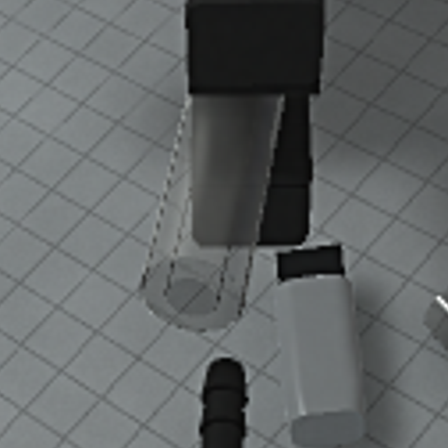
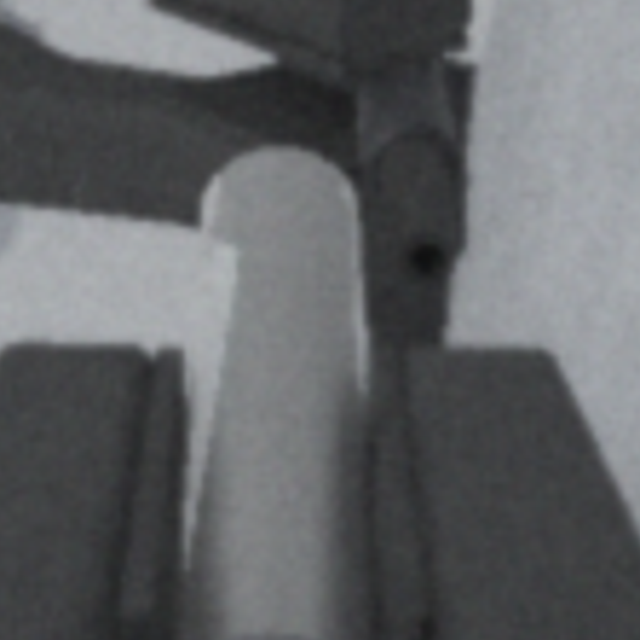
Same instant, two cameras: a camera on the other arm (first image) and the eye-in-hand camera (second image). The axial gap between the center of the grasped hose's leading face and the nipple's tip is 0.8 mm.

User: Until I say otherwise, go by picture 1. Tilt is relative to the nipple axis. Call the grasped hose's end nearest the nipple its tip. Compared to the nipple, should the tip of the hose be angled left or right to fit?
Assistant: Right.

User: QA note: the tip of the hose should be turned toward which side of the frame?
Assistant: Right

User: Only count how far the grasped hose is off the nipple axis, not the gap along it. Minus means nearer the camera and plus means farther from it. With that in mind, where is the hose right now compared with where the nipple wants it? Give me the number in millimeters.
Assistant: -10.3 mm
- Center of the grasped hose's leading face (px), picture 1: (192, 297)
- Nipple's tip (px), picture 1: (225, 369)
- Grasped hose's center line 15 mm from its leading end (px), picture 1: (215, 193)
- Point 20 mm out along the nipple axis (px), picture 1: (232, 235)
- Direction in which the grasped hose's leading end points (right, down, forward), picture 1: [-0.16, 0.85, -0.49]
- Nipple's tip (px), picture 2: (427, 260)
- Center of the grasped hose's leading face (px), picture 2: (279, 216)
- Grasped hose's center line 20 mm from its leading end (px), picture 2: (277, 376)
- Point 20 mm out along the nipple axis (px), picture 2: (448, 391)
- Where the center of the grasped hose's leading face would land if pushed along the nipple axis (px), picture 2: (279, 212)
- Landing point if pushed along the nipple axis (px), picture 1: (191, 303)
